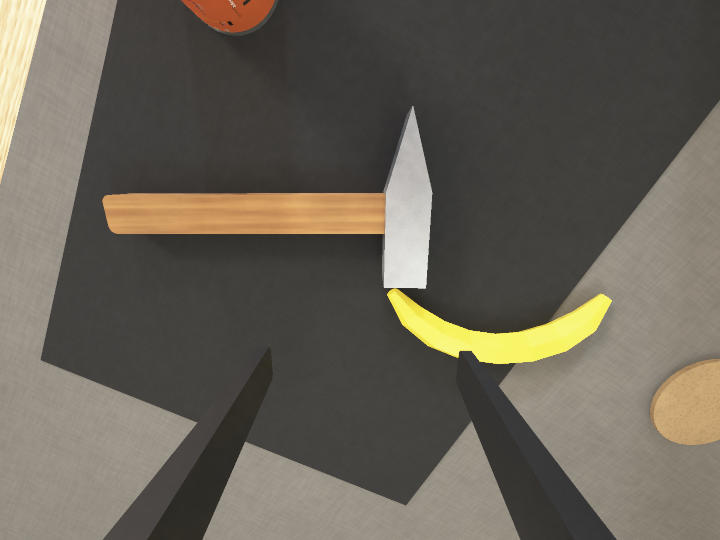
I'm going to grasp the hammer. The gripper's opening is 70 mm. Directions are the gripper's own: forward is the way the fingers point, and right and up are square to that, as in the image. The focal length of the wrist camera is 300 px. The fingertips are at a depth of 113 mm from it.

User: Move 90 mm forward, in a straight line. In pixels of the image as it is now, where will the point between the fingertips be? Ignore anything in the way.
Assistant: (365, 283)

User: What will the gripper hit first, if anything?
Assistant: Nothing
